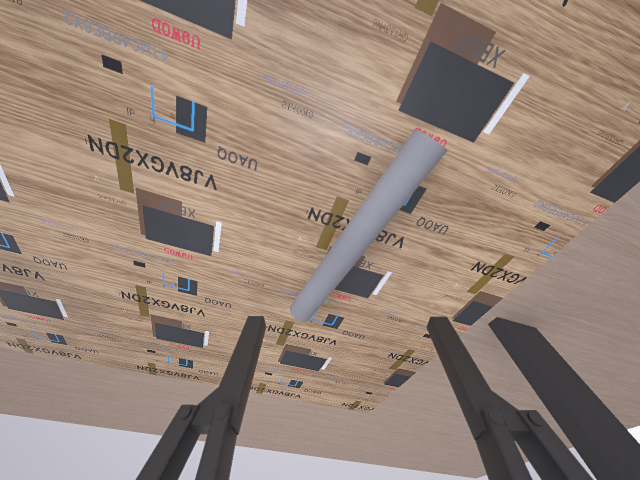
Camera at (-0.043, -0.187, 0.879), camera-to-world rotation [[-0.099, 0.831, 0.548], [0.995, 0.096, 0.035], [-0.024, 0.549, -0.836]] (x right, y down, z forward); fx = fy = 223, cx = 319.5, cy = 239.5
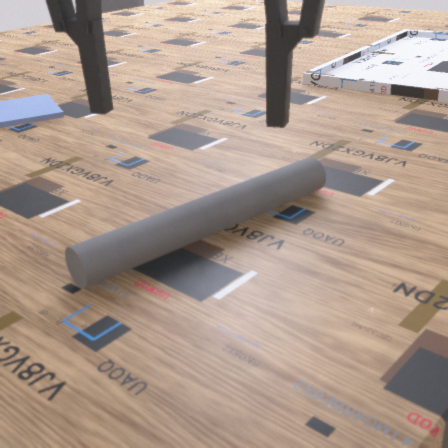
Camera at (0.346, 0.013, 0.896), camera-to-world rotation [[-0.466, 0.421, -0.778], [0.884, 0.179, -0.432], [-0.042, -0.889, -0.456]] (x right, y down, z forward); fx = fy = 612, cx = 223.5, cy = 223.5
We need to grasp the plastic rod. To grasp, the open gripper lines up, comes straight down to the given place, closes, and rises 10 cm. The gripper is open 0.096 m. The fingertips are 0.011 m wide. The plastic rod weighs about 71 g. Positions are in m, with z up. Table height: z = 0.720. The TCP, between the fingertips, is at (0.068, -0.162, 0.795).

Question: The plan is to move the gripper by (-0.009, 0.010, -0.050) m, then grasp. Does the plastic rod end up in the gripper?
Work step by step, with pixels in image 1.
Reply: Open fingertips: (292, 259) and (419, 258)
Their height above the table: 0.026 m
Way in: clear.
Between the pads: nothing. They close 0.002 m short of it.
Answer: No.
